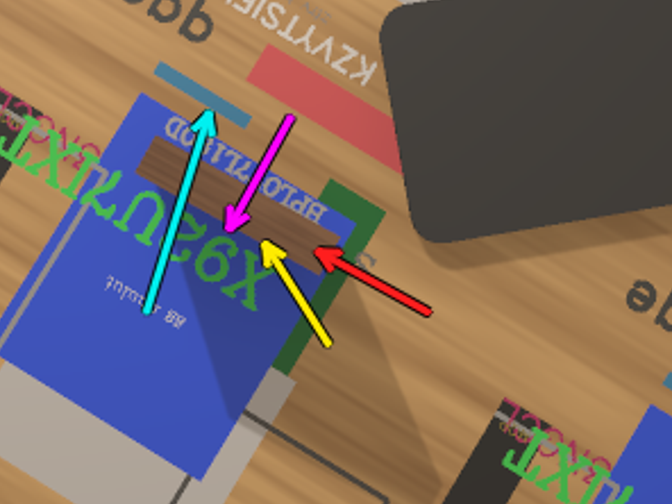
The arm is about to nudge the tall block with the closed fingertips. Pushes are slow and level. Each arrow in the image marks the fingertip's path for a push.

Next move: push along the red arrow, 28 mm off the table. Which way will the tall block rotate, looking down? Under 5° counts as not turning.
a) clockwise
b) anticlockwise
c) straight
c

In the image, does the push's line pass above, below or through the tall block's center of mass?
Through it

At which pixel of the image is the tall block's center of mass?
[241, 208]

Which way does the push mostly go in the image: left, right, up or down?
left

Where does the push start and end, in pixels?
From [427, 312] to [319, 251]
